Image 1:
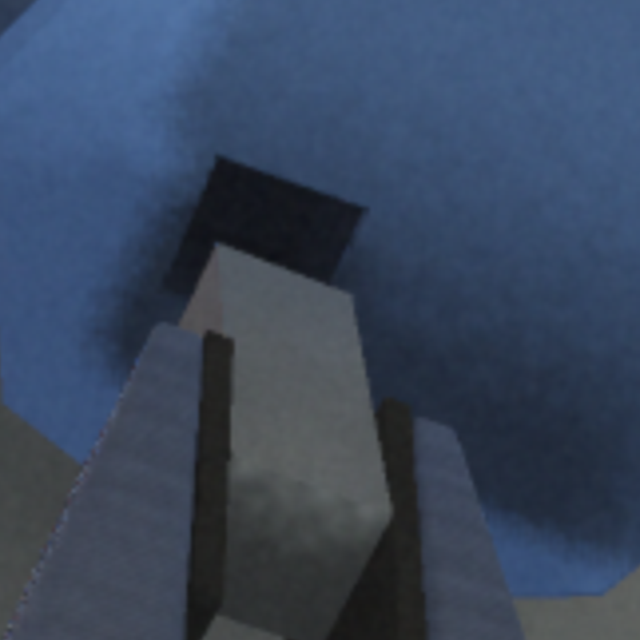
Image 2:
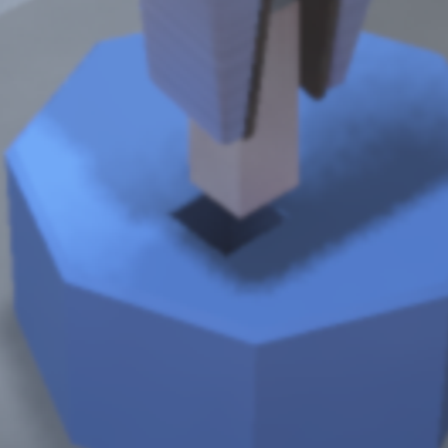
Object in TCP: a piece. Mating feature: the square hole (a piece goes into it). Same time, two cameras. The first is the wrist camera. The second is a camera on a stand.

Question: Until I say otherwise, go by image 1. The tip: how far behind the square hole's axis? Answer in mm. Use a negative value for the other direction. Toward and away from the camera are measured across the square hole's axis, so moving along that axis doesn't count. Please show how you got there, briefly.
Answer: Image 1: tip at [255, 329], square hole at [262, 250]
Image 2: tip at [244, 182], square hole at [228, 215]
Let g be the gap along the axis, d the offset away from image 1's camera, and s the offset to the right in image 1
s ≈ -1.1 mm
In image 1 it looks 6.3 mm out along the axis: 0.44 g + 0.9 d + 0.01 s = 6.3
In image 2 it looks 5.0 mm out along the axis: 0.74 g - 0.24 d + 0.62 s = 5.0
Solving: g = 8.6 mm, d = 2.8 mm
=> 2.8

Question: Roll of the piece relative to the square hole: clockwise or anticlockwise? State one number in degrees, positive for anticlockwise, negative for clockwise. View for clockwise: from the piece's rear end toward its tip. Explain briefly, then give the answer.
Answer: Across its tip, its midline runs from [188, 304] to [320, 354]
Matched to the square hole, that would run from [187, 306] to [321, 352]
So it's rolled about 2° clockwise
=> -2

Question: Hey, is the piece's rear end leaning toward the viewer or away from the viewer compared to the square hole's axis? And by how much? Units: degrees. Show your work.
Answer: If it were straight, the piece would be seen about 28° from end-on
It's seen about 26° from end-on
Its rear end leans 28 - 26 = 2° toward the viewer, so its tip points away from the viewer
=> toward, 2°

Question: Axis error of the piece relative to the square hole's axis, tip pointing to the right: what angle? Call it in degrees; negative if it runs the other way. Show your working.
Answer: Tip at [255, 329]
30 mm back along its center line: [273, 520]
If it were straight, that would be at [268, 534]
The difference has a component of 5.9 px to the right
At about 14.51 px/mm, that's 5.9 / 14.51 = 0.4 mm
Its rear end leans asin(0.4 / 30) = 1° that way, so its tip points to the left
=> -1

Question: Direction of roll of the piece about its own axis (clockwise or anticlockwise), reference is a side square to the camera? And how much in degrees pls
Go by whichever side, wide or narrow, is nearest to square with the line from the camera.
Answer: clockwise, 29°
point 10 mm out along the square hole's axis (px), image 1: [266, 306]
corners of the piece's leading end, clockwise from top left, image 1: [217, 242], [350, 294], [291, 412], [160, 364]
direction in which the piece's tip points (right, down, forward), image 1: [-0.06, -0.45, 0.89]
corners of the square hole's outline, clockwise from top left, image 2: [168, 212], [231, 176], [288, 217], [226, 255]
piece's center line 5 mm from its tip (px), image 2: [243, 157]
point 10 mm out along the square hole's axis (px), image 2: [229, 166]
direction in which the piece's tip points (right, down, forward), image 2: [-0.01, 0.78, 0.63]
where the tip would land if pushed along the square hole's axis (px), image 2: [243, 223]
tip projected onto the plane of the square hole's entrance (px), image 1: [252, 281]
